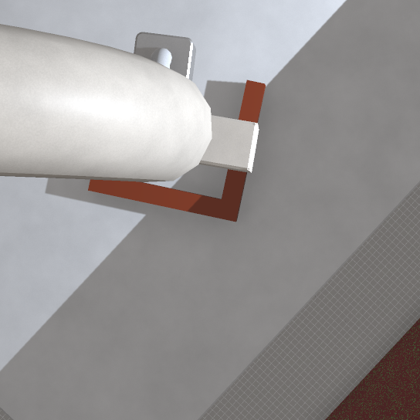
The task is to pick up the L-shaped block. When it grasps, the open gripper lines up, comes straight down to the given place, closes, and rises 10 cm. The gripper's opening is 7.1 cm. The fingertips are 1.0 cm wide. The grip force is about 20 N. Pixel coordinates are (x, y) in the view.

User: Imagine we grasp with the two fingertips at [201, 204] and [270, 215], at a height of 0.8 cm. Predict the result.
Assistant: A finger hits the L-shaped block on the way in.
